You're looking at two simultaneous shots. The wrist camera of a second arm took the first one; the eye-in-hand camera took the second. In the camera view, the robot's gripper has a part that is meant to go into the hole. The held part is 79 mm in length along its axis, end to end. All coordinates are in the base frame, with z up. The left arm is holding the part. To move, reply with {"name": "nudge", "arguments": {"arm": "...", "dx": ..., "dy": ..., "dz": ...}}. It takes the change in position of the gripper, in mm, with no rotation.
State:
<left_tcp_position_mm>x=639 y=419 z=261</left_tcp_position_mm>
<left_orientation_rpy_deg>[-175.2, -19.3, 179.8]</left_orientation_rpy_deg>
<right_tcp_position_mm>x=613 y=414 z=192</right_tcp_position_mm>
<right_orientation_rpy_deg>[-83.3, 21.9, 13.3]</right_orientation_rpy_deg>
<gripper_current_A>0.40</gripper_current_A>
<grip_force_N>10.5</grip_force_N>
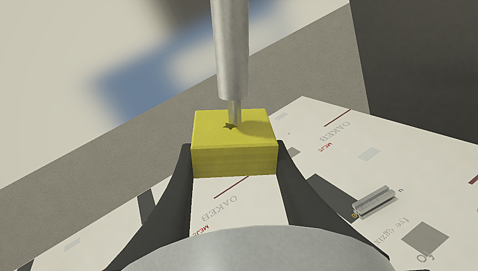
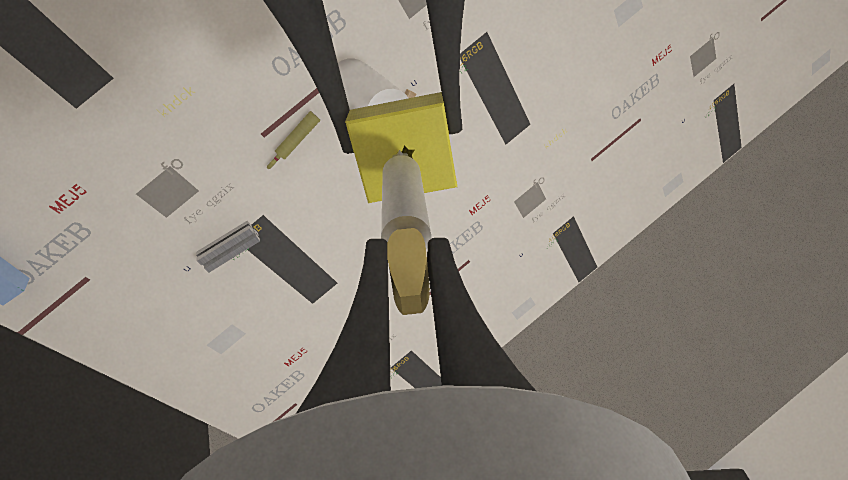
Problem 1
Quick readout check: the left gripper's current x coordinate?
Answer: 639

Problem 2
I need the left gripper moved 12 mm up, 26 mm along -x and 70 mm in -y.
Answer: {"name": "nudge", "arguments": {"arm": "left", "dx": -26, "dy": -70, "dz": 12}}
